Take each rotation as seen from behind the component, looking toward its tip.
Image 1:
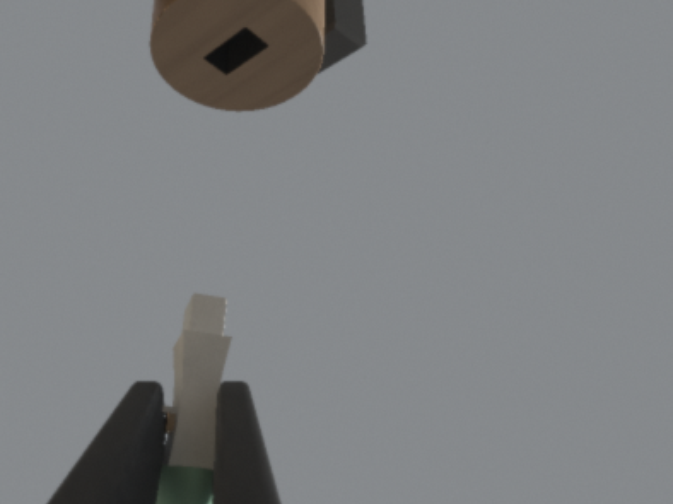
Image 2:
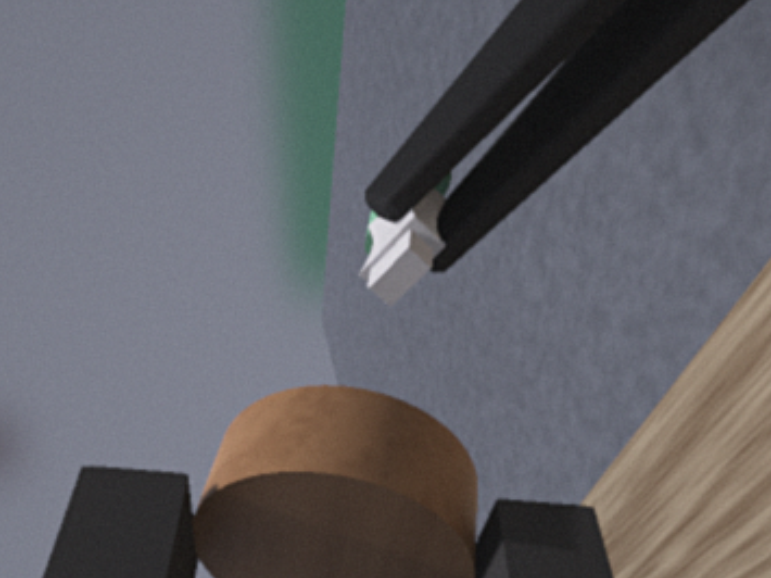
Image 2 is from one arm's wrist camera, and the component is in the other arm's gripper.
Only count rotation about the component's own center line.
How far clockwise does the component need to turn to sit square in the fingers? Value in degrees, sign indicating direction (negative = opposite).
-11
